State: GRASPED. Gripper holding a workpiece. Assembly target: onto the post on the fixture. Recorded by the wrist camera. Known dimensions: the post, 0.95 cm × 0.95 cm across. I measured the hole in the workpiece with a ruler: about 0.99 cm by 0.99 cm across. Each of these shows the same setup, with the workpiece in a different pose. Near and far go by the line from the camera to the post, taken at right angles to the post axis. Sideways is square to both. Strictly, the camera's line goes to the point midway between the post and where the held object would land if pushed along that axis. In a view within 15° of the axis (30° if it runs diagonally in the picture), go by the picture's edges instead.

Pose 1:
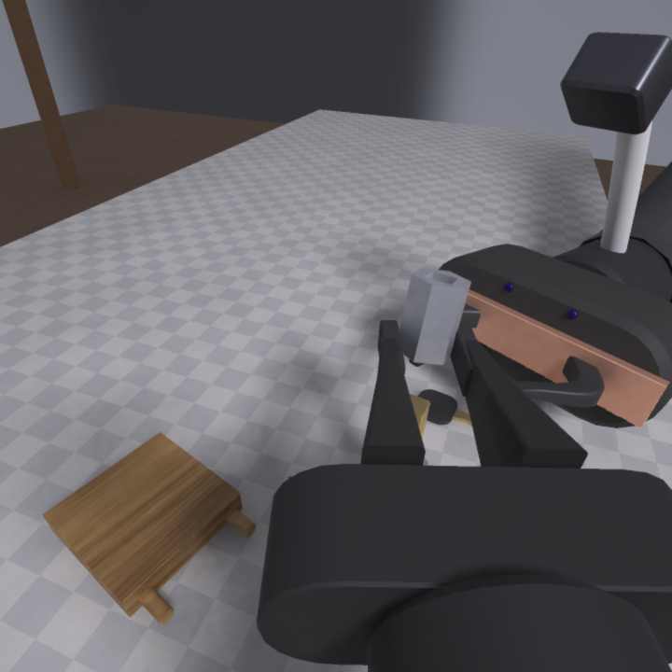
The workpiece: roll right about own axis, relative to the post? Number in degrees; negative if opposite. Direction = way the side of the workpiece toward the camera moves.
0

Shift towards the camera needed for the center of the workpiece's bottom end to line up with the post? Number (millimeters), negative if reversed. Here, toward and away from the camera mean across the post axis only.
-4.0
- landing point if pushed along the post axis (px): [412, 409]

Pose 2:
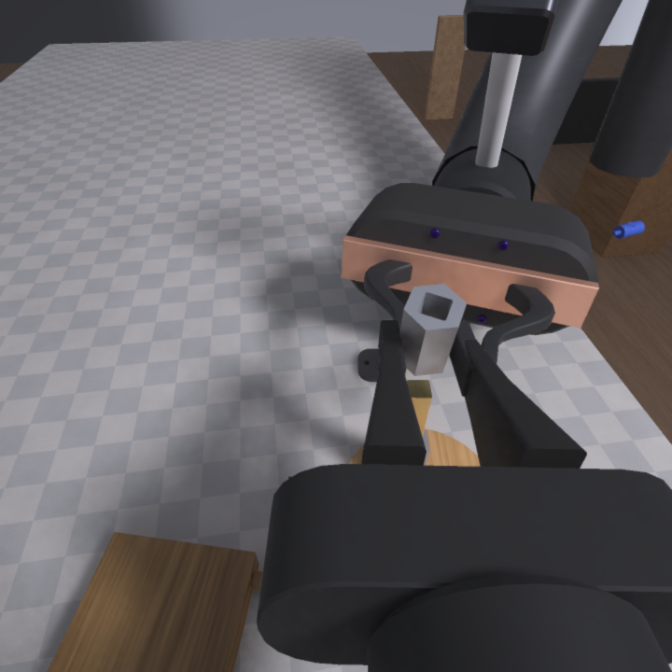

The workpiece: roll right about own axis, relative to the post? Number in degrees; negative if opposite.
-23

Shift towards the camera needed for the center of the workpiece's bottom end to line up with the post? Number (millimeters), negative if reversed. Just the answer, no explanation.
4.3
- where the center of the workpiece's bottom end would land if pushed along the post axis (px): [417, 380]

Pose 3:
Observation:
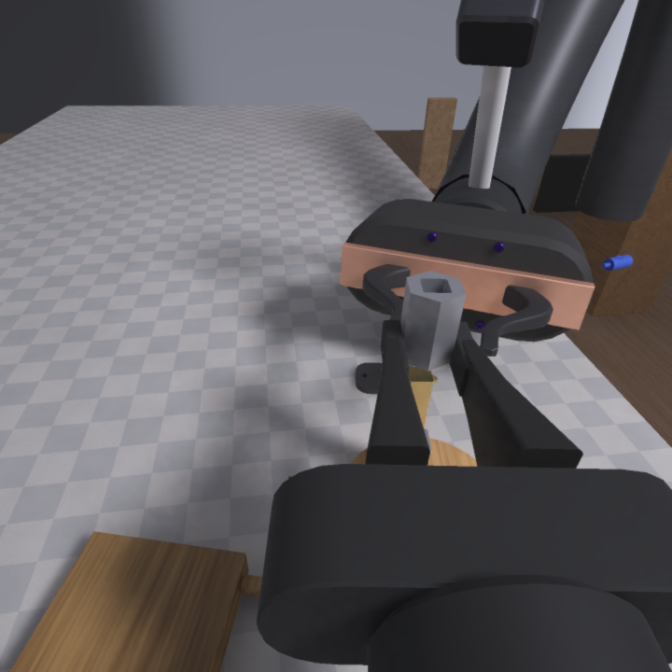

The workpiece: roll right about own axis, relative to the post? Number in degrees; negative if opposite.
0

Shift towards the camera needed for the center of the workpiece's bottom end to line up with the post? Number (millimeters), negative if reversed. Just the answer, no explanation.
0.0
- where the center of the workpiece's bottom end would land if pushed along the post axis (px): [420, 373]

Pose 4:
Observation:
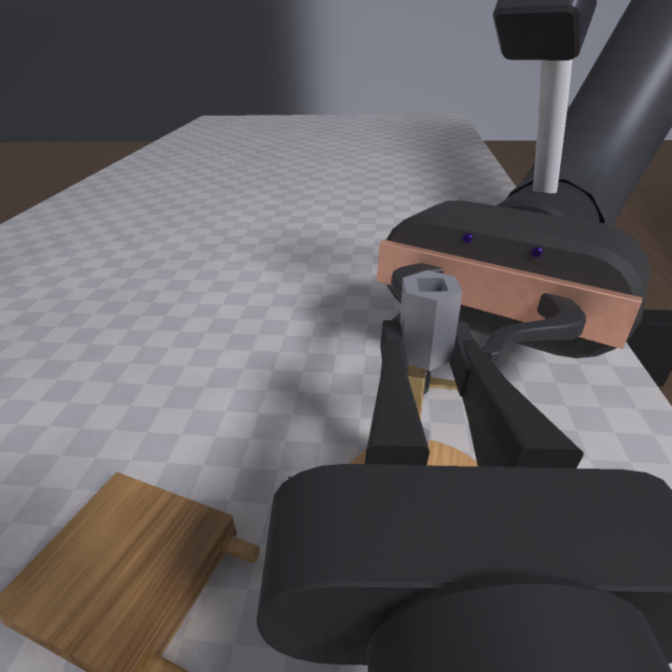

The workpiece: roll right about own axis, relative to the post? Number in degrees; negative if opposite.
14

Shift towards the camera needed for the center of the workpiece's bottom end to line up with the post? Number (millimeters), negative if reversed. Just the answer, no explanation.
0.8
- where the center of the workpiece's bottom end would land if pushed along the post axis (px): [422, 369]

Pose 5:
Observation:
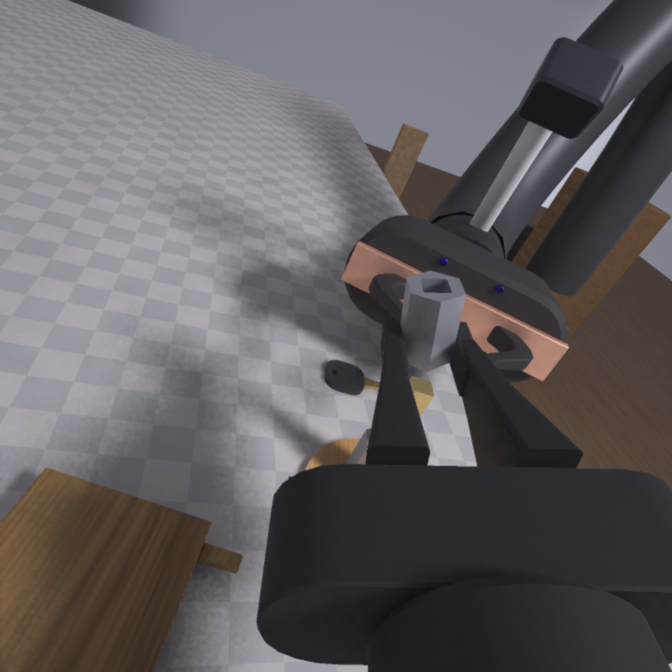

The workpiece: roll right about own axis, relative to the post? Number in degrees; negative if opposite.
0

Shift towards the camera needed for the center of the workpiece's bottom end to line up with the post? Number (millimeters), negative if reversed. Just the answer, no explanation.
-7.8
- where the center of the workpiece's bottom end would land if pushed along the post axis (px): [403, 386]

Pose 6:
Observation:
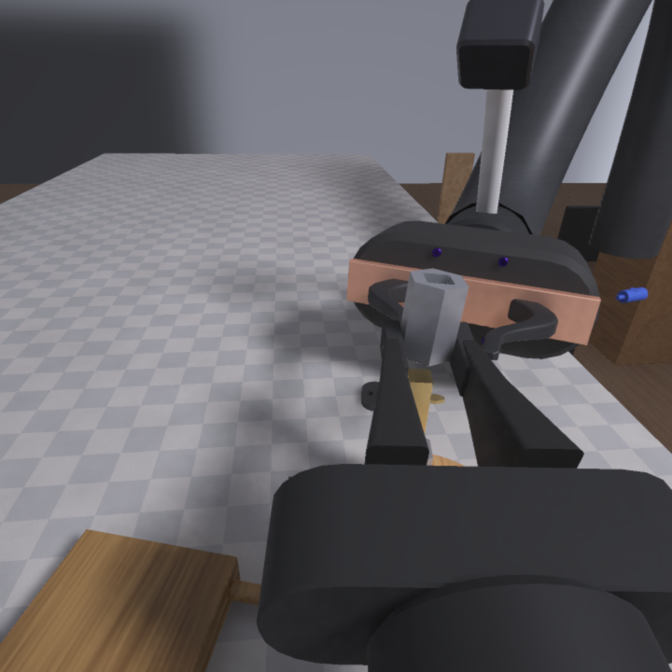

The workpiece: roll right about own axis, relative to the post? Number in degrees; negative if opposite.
3

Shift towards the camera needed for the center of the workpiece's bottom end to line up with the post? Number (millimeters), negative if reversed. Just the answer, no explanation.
-0.1
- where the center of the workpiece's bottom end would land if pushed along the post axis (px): [420, 375]

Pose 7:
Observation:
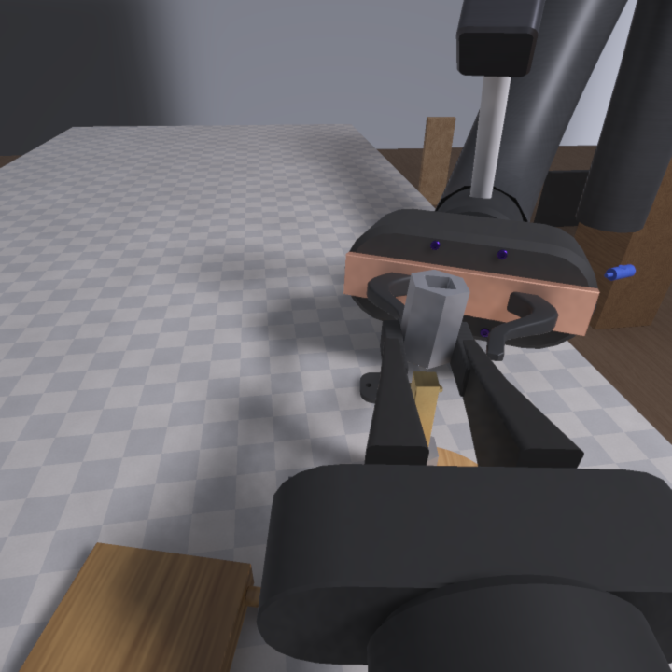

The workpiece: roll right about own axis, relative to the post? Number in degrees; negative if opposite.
0

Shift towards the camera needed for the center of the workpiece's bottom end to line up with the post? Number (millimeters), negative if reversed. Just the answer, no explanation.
0.8
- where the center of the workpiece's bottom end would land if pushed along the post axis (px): [419, 376]

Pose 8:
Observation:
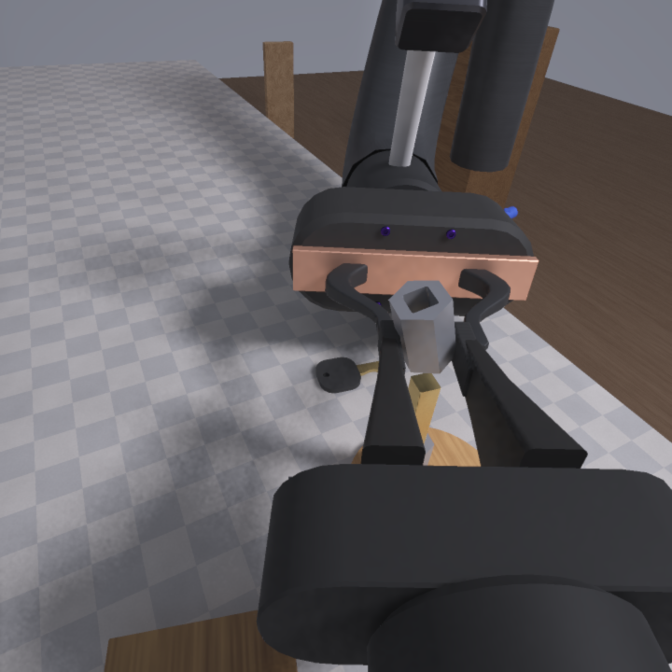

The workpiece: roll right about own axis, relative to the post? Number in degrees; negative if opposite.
-3

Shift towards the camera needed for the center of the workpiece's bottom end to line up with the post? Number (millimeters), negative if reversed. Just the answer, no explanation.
2.6
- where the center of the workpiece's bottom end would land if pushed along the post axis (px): [422, 376]
